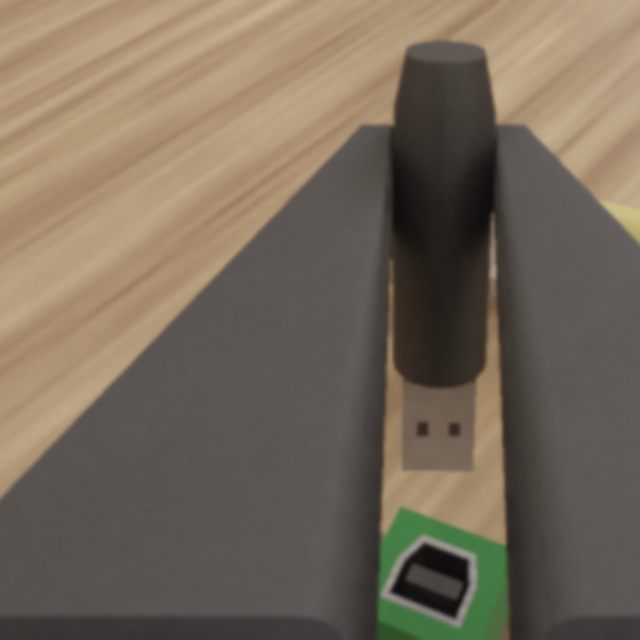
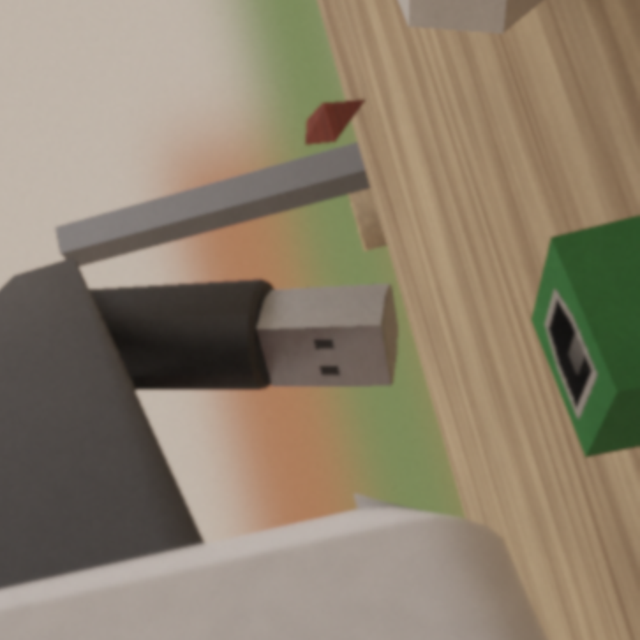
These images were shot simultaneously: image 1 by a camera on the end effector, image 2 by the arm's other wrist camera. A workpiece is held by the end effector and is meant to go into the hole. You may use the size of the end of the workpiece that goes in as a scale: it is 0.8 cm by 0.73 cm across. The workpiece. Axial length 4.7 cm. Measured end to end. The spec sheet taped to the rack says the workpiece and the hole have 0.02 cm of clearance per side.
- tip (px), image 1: (437, 453)
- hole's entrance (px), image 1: (434, 577)
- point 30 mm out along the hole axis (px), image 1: (441, 417)
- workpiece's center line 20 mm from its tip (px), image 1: (440, 297)
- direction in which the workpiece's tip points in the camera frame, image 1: [-0.02, 0.93, 0.36]
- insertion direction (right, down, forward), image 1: [-0.03, 0.77, 0.64]
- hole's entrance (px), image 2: (568, 351)
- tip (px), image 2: (392, 330)
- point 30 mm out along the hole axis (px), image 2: (229, 427)
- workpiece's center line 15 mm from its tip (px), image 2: (240, 334)
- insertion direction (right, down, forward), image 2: [0.95, -0.24, -0.21]
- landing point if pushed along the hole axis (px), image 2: (535, 296)
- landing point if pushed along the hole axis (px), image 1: (435, 517)
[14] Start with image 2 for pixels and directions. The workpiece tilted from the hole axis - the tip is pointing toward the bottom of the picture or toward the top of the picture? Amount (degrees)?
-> 12° down
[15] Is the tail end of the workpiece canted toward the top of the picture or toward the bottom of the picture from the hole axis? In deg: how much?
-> 12° up
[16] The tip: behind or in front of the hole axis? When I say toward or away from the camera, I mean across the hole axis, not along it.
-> behind
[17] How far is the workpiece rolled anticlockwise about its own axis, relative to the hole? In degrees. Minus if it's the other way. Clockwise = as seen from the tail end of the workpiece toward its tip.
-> 22
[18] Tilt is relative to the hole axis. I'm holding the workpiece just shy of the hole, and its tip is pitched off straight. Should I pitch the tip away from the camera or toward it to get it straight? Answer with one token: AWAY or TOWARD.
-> AWAY
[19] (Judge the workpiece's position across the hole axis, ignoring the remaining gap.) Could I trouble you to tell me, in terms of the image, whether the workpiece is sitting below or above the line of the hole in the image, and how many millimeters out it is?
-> Above, 5.5 mm
